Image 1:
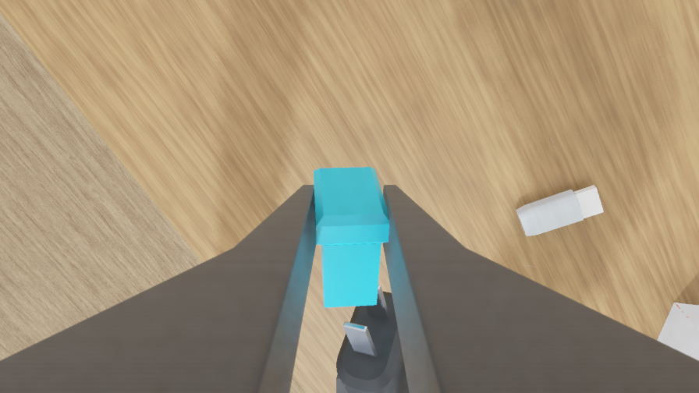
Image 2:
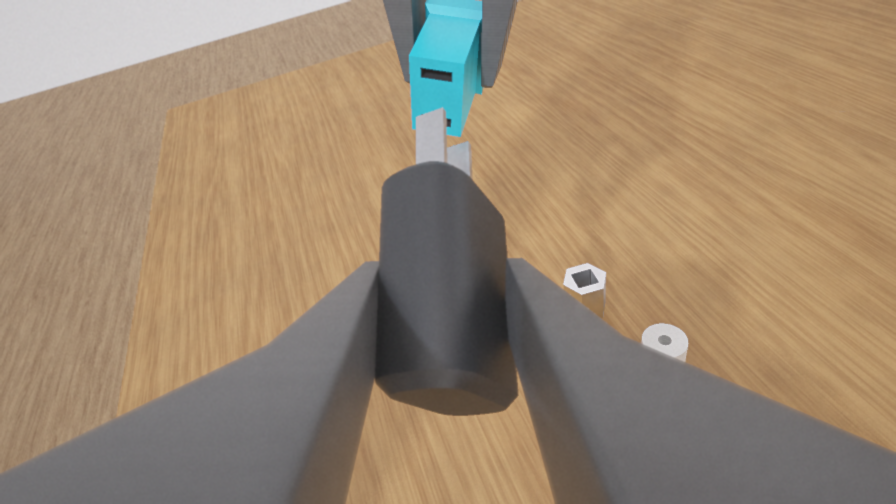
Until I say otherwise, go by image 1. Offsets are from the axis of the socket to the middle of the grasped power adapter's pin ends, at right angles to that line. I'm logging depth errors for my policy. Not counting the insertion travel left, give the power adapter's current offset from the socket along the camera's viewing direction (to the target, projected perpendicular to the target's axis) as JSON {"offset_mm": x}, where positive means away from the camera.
{"offset_mm": 0.6}
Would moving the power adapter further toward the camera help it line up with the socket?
Yes
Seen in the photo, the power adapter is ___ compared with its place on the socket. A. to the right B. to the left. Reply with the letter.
A
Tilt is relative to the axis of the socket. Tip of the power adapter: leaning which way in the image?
Left
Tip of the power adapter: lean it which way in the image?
Right
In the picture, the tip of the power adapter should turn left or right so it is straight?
right
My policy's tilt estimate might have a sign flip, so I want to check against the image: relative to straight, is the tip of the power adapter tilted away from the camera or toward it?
The tip is tilted toward the camera.
